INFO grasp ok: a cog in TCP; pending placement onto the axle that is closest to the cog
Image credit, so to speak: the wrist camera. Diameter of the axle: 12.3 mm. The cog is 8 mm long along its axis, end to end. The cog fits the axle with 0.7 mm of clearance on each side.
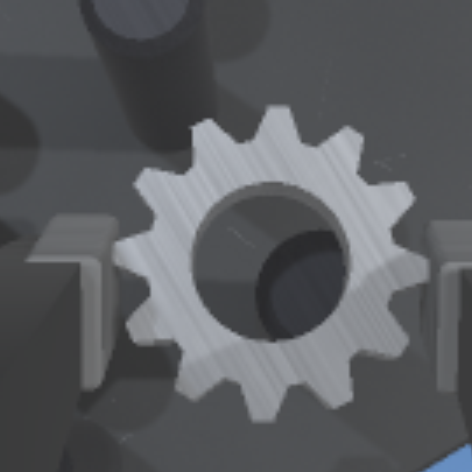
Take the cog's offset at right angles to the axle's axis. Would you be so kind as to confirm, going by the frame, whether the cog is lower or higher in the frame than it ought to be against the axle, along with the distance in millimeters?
Higher, 1.7 mm
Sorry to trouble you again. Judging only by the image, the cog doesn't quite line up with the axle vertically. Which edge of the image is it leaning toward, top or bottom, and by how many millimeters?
Top, 1.7 mm
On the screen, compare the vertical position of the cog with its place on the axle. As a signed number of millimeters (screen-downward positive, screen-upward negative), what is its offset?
-1.7 mm
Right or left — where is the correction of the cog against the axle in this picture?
Right
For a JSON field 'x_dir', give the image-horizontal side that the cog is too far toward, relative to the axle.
left
